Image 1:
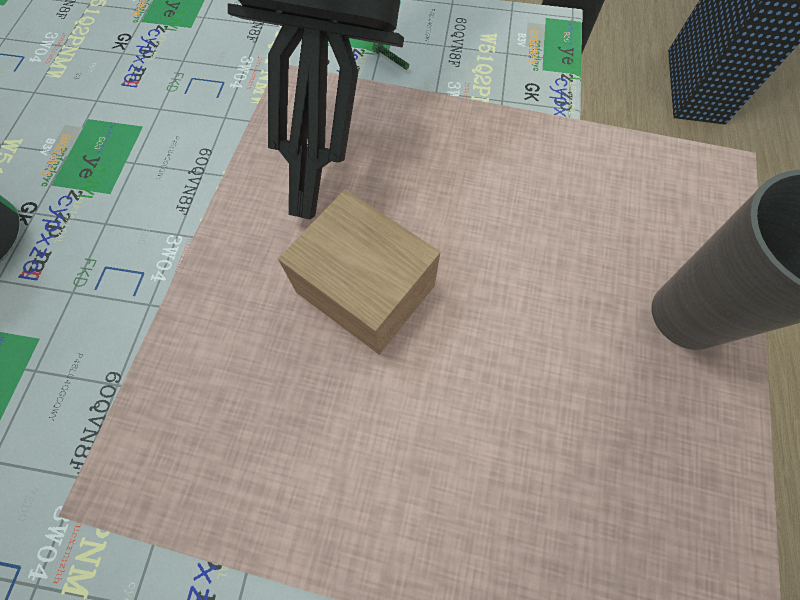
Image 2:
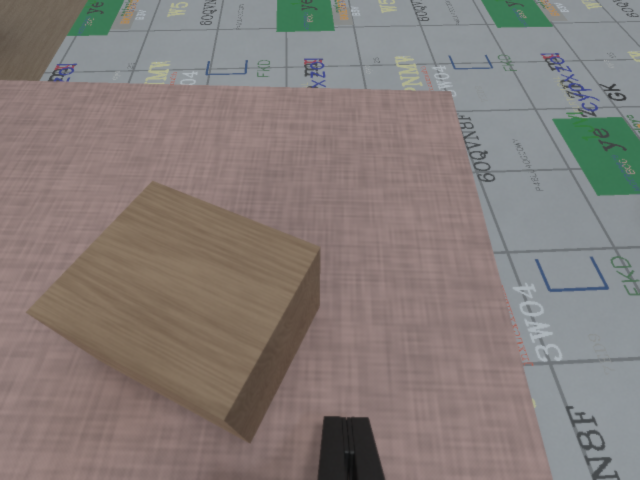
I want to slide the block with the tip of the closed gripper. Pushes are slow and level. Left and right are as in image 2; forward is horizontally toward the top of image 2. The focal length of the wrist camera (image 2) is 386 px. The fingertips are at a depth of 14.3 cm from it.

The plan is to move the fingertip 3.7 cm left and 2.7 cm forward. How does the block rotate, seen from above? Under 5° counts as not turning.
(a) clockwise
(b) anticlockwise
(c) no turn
c
